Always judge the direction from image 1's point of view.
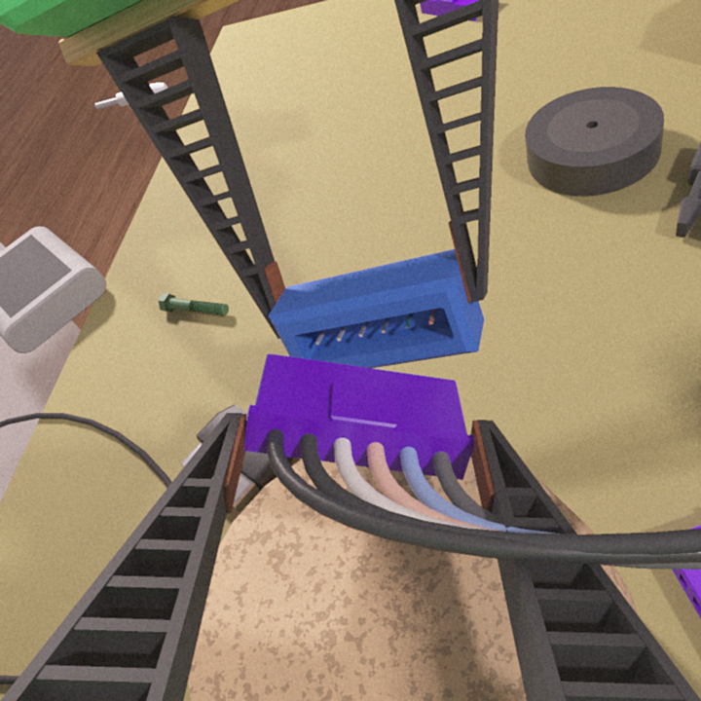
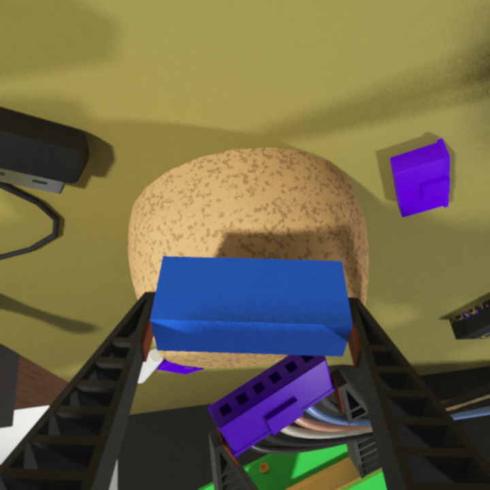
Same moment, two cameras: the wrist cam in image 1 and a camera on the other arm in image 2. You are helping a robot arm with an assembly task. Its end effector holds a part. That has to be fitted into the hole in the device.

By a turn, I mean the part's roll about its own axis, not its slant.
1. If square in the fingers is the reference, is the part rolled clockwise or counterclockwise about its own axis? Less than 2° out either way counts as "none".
Clockwise
